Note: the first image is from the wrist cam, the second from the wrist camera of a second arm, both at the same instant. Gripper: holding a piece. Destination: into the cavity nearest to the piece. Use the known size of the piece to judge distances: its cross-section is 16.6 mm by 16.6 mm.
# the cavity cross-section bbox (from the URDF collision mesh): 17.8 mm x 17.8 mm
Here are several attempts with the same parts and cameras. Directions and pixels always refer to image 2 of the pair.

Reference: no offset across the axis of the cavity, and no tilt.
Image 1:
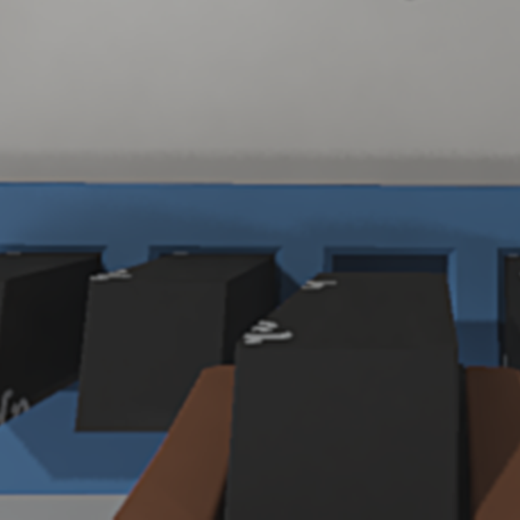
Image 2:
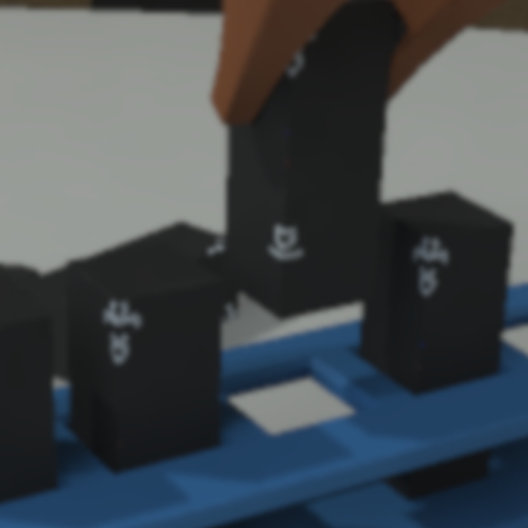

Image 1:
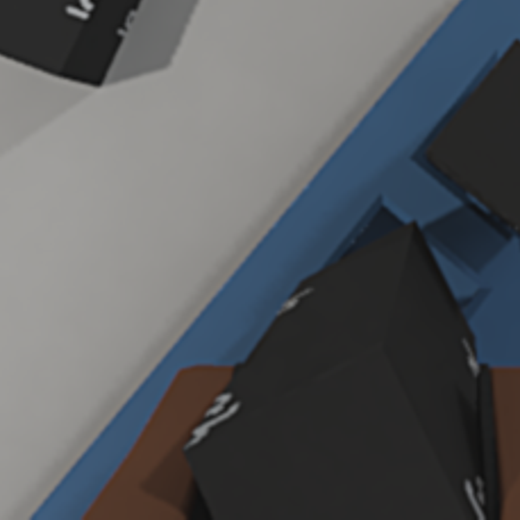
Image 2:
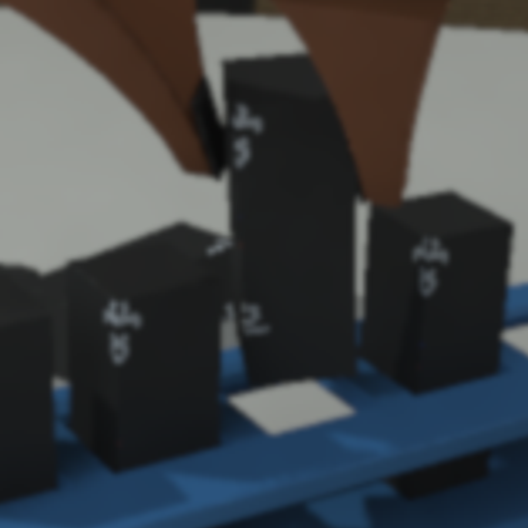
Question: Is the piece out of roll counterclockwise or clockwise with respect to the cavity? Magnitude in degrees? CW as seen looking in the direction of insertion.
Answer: Clockwise, 23.1°
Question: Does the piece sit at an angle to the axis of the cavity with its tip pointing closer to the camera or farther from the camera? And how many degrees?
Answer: Farther, 7.0°
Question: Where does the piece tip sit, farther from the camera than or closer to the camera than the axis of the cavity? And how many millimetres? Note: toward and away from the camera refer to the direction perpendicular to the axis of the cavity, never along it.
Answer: 0 mm
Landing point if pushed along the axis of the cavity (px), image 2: (293, 393)
